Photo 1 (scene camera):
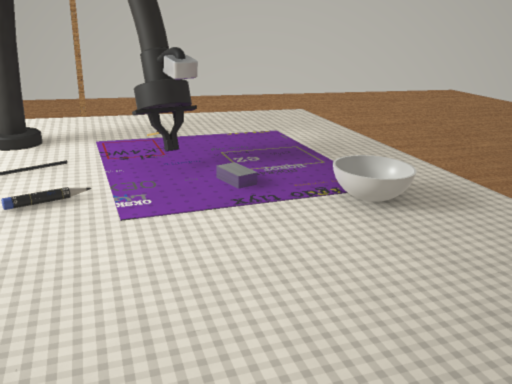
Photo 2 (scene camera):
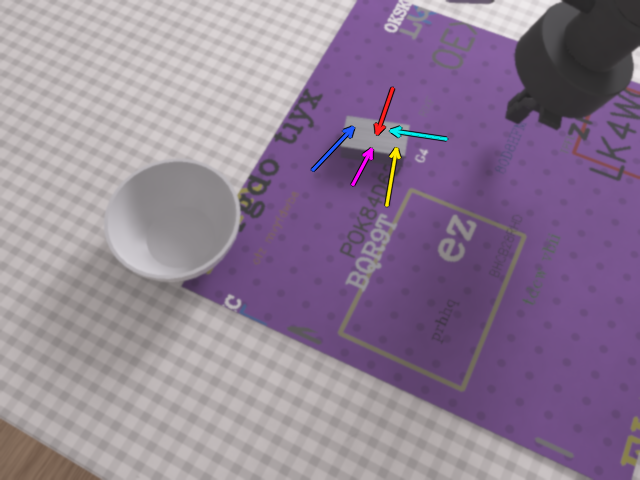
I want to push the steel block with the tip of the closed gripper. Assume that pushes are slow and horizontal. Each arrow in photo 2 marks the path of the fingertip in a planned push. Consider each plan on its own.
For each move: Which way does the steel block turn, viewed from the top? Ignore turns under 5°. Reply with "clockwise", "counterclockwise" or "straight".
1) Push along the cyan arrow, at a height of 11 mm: counterclockwise
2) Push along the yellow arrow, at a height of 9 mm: counterclockwise
